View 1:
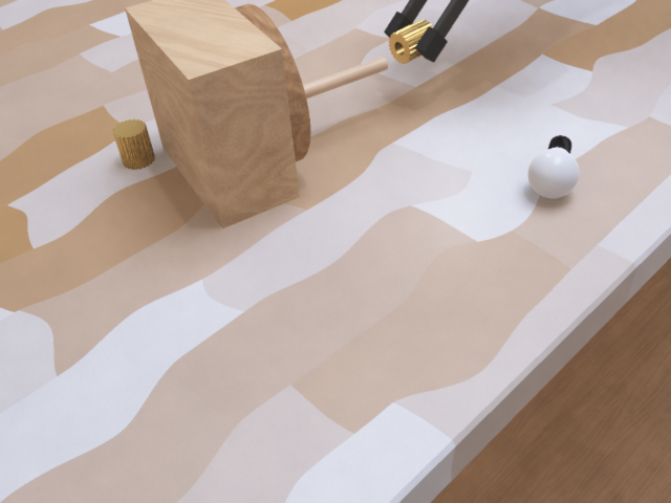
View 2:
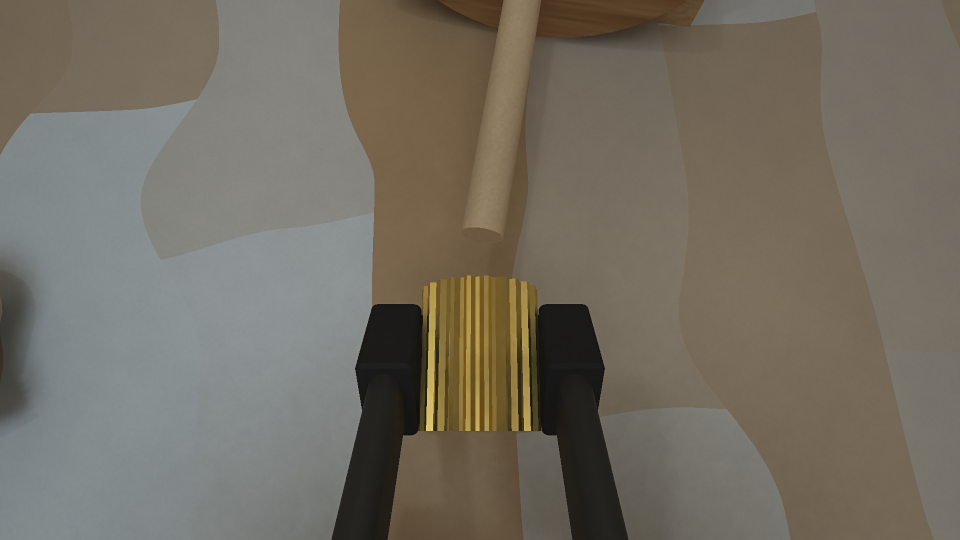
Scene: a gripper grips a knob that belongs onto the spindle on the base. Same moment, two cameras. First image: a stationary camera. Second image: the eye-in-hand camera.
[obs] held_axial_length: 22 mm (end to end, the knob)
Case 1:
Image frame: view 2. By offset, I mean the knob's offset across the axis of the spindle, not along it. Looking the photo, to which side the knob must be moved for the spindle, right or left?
Left

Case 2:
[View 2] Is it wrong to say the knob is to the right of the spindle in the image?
No

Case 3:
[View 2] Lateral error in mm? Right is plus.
1 mm

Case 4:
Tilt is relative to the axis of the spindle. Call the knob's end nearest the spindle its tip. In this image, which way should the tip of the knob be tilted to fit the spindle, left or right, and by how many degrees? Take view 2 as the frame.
Right, 9 degrees

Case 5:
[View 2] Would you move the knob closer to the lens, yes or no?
No
